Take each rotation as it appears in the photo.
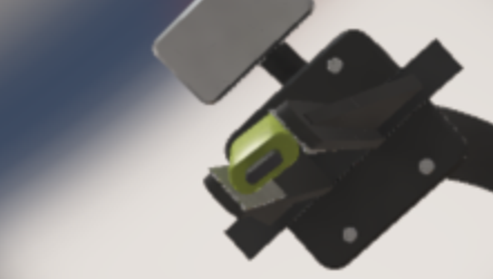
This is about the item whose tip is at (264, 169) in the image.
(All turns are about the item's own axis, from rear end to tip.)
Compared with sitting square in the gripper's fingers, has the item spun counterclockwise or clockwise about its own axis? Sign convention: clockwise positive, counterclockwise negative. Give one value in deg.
6
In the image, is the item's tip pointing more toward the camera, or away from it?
toward
